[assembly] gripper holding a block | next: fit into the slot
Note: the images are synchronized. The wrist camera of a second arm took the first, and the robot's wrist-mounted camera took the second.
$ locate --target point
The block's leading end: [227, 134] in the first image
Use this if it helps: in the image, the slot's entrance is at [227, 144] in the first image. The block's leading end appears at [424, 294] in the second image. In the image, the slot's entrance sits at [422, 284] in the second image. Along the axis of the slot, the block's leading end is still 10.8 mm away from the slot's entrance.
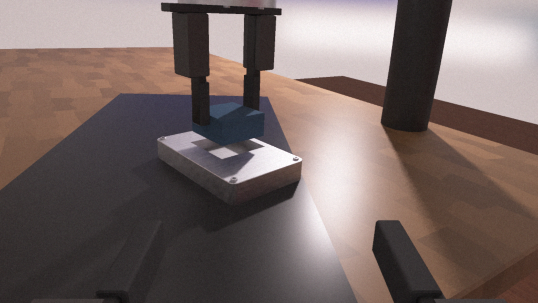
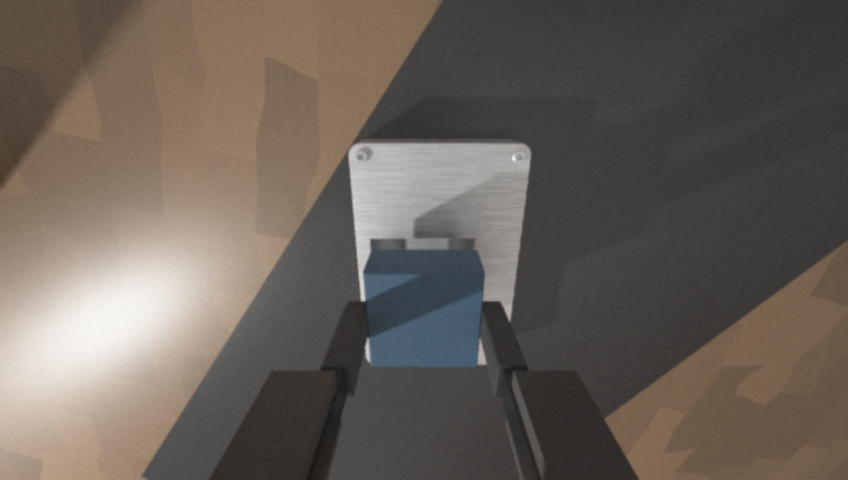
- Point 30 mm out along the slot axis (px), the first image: [228, 113]
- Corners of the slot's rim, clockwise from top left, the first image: [190, 142], [232, 132], [265, 146], [221, 159]
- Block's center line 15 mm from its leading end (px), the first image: [228, 118]
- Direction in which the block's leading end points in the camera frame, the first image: [-0.05, 0.93, 0.37]
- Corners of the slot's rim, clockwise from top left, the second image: [369, 238], [475, 238], [469, 325], [375, 325]
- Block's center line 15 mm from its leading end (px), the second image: [424, 313]
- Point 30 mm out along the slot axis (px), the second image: [422, 321]
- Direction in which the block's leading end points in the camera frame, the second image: [0.01, -0.38, 0.92]
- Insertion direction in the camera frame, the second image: [0.00, -0.38, 0.92]
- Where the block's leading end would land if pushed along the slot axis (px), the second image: [424, 282]
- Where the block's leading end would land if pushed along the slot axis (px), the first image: [227, 144]

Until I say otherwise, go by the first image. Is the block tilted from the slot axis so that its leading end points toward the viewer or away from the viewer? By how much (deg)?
0.2 deg toward

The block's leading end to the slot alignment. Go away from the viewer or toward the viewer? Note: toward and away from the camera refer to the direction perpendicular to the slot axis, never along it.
Away

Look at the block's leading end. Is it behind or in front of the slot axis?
In front
